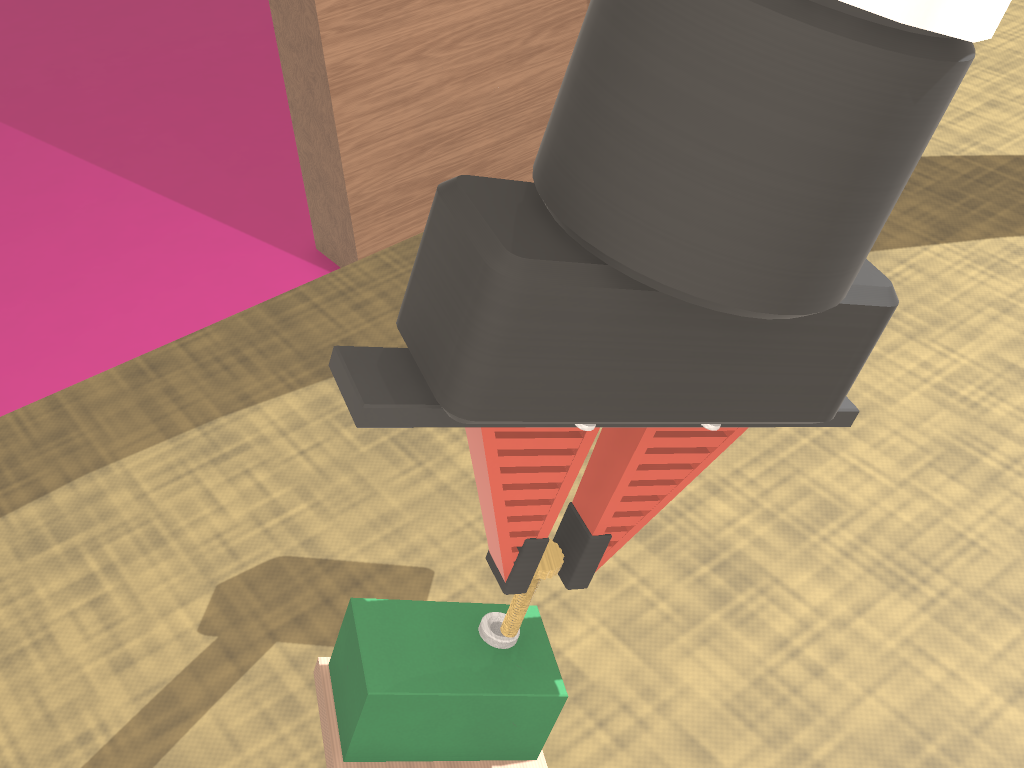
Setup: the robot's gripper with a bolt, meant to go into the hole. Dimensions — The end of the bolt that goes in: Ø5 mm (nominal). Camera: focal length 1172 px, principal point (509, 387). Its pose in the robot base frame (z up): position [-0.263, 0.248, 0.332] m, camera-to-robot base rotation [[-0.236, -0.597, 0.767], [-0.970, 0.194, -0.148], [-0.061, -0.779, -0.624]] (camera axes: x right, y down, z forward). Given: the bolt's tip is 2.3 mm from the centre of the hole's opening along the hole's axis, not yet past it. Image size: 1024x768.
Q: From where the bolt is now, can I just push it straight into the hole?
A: No. Swing the bolt's tail end 7° farther from the camera, pivoting on its tip. Move the bolt 2 mm left and 3 mm farther from the camera. Then slide it straight in.
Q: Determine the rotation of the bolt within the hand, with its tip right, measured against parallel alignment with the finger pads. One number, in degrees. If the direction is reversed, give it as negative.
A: 5
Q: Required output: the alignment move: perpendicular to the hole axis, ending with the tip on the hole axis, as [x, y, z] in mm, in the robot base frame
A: [3.8, 0.5, 0.2]
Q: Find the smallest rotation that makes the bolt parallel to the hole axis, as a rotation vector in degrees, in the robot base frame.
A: [4, 6, 2]
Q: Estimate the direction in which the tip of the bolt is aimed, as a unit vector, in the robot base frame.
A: [0.11, 0.30, -0.95]
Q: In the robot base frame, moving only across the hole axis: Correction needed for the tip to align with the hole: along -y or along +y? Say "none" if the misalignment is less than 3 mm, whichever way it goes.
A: none
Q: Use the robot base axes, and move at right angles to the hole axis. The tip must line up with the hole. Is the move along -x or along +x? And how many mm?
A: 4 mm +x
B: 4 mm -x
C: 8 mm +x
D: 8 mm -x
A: A
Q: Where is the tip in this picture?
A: (508, 630)
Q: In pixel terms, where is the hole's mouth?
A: (501, 626)
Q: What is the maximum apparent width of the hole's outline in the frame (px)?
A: 20 px
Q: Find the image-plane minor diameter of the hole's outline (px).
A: 14 px
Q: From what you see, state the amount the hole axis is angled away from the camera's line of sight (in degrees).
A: 47°
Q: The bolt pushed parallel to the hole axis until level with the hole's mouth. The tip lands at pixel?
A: (506, 636)
